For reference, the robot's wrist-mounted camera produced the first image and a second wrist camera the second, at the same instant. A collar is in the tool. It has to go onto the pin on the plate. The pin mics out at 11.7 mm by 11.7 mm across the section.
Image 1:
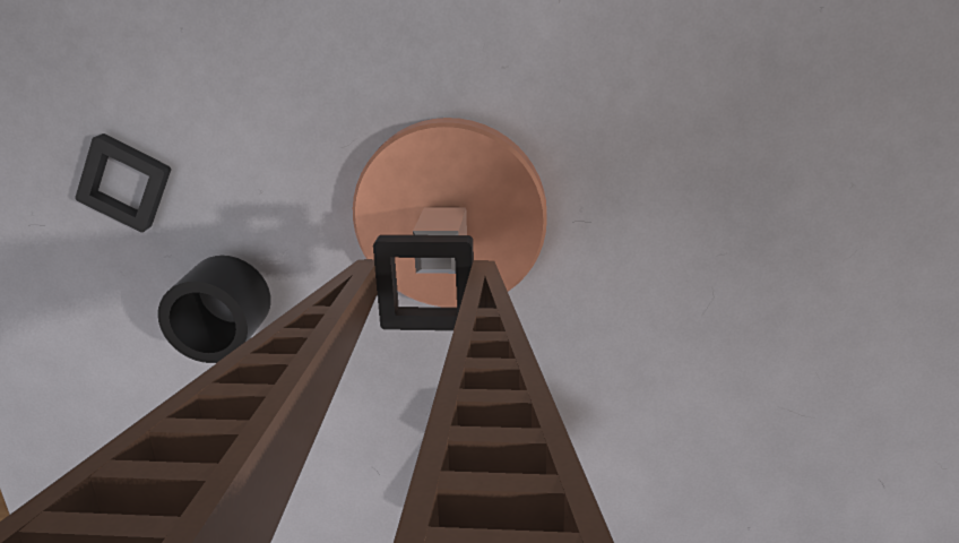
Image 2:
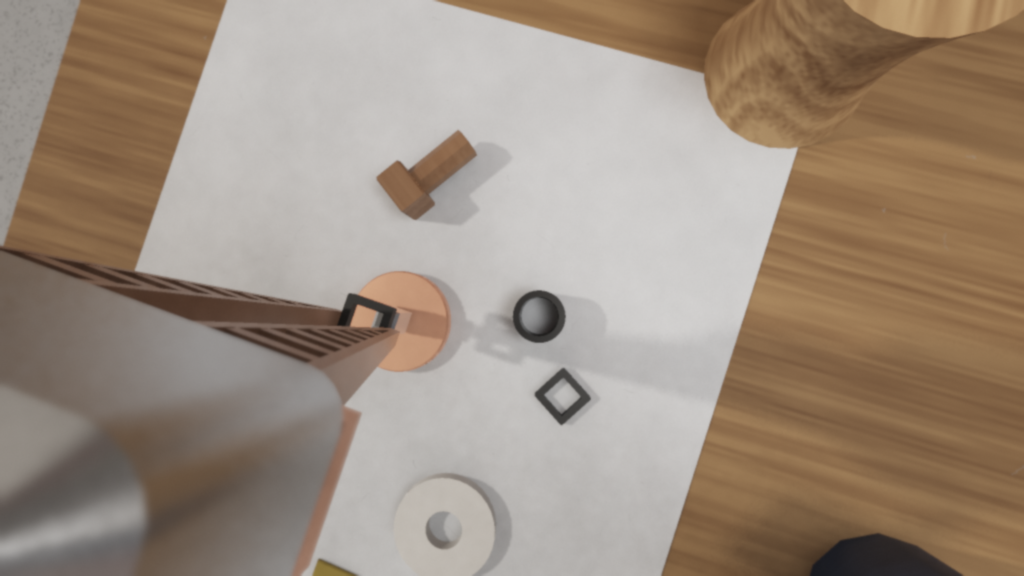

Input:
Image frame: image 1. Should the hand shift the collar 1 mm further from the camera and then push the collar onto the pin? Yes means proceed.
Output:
Yes. It's already straight, so go ahead.

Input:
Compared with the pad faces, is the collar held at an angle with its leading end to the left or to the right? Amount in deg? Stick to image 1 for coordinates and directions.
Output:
0 degrees
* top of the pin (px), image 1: (435,255)
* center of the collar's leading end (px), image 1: (427,278)
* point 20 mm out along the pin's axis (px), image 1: (423,288)
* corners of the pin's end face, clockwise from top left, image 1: (419,241), (450,241), (451,269), (421,269)
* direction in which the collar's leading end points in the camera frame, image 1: [0.09, -0.40, 0.91]
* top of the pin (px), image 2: (383,320)
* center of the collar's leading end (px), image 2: (367,323)
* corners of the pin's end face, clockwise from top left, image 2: (379,310), (393,315), (388,330), (374,325)
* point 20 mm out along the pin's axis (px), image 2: (366,321)
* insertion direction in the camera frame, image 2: [0.08, 0.04, 1.00]
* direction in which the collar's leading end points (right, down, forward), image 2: [0.08, 0.04, 1.00]
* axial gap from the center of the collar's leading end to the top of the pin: 17 mm
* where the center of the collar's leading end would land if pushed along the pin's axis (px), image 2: (382,322)
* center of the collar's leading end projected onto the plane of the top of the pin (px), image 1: (437,251)
